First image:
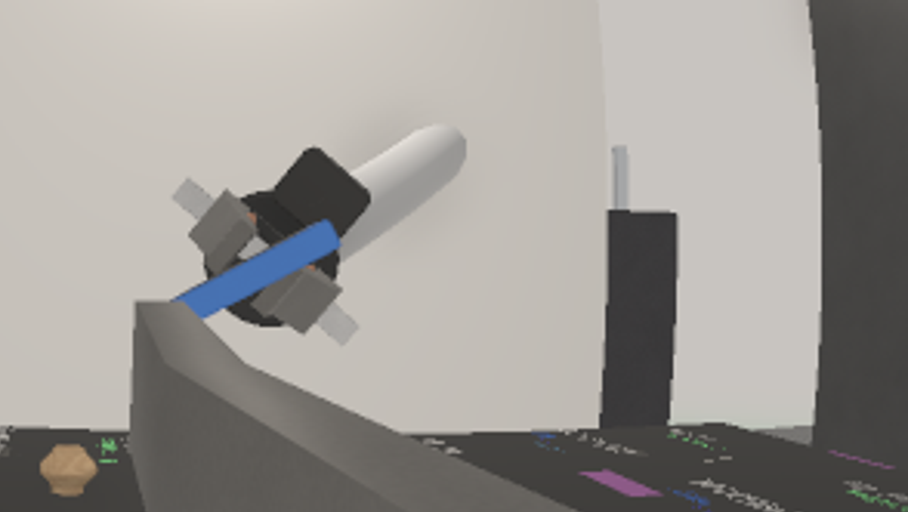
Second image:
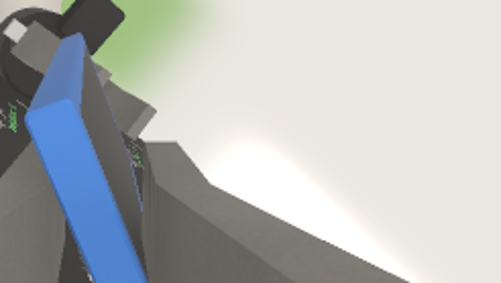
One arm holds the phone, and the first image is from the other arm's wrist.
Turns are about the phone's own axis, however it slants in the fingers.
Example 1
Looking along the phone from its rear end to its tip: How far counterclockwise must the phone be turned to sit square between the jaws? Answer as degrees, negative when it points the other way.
-22
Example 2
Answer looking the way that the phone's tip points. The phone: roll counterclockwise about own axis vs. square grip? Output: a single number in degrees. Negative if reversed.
22
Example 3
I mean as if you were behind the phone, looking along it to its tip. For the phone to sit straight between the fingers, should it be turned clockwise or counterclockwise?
clockwise
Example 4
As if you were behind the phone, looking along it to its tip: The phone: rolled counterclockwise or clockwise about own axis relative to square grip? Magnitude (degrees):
counterclockwise, 22°
